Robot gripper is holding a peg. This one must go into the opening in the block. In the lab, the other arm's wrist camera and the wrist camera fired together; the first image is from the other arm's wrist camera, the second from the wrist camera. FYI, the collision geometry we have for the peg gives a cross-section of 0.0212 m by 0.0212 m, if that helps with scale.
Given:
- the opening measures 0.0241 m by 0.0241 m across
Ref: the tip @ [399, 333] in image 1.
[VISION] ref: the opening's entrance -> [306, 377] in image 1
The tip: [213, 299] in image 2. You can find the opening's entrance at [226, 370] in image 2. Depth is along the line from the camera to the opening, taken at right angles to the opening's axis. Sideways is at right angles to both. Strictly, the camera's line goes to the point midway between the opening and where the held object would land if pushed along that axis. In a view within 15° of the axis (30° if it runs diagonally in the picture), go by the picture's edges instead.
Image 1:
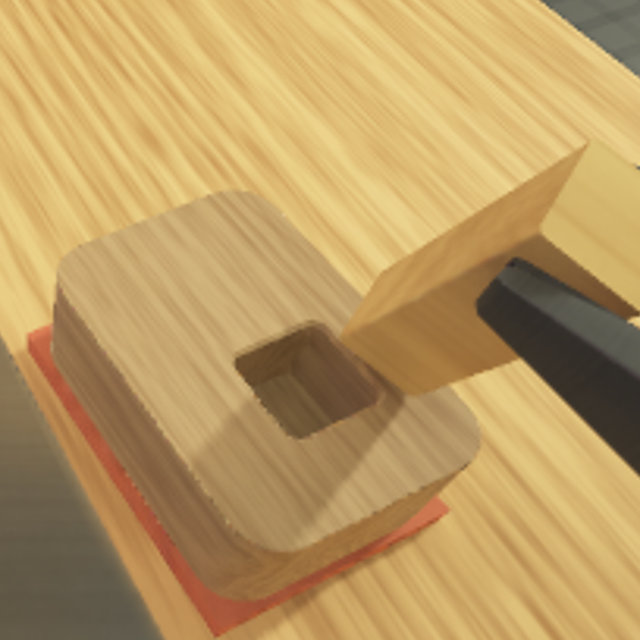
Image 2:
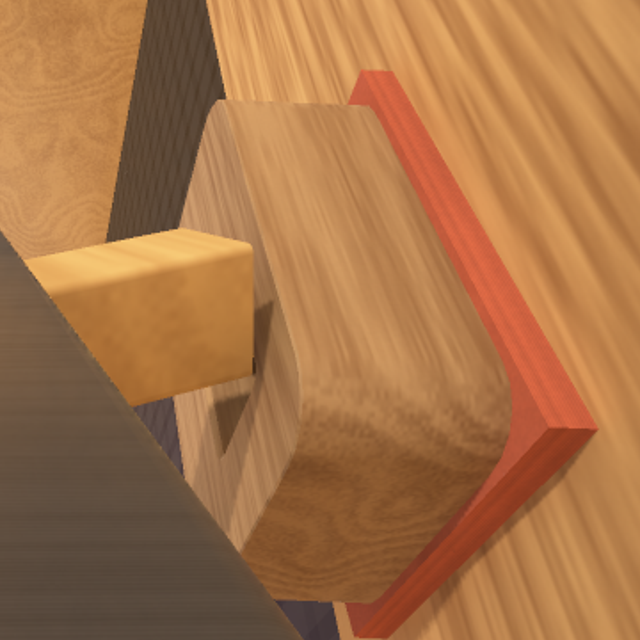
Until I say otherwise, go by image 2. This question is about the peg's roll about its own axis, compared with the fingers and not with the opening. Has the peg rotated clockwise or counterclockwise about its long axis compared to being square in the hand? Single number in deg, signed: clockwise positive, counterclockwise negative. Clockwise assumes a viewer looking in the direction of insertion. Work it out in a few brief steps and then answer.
Across its tip, its midline runs from [213, 234] to [214, 360]
Square in the fingers, that would run from [220, 238] to [207, 355]
So it's rolled about 12° counterclockwise
Answer: -12
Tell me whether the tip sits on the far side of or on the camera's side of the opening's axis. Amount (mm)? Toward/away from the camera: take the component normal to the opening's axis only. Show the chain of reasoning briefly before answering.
Image 2: tip at [213, 299], opening at [226, 370]
Image 1: tip at [399, 333], opening at [306, 377]
Let g be the gap along the axis, d the offset away from image 2's camera, and s the offset downward in image 2
s ≈ -12.1 mm
In image 2 it looks 2.7 mm out along the axis: 0.96 g + 0.28 d + 0.01 s = 2.7
In image 1 it looks 12.0 mm across the axis (right is positive): -0.97 d + 0.24 s = 12.0
Solving: g = 7.4 mm, d = -15.4 mm
Answer: 15.4 mm to the camera's side
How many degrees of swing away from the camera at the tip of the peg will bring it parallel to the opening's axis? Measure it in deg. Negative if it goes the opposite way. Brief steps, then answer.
If it were straight, the peg would be seen about 75° from end-on
It's seen about 59° from end-on
Its back end leans 75 - 59 = 16° towards the camera, so its tip points away from the camera
Answer: -16
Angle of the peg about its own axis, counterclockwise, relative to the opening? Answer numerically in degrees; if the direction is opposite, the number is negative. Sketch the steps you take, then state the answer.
Across its tip, its midline runs from [213, 234] to [214, 360]
Matched to the opening, that would run from [231, 247] to [198, 345]
So it's rolled about 29° counterclockwise
Answer: 29
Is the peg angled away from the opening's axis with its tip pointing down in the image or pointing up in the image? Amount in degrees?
14° up
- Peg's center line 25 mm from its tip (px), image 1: [489, 288]
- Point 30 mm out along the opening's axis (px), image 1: [360, 284]
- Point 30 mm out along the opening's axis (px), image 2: [65, 363]
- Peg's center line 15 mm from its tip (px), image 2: [132, 318]
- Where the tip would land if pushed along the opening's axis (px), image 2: [258, 301]
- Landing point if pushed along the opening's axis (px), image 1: [384, 354]
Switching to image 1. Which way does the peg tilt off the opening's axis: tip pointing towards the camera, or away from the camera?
Away
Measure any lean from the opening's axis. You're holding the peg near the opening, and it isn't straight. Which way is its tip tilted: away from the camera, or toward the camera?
away
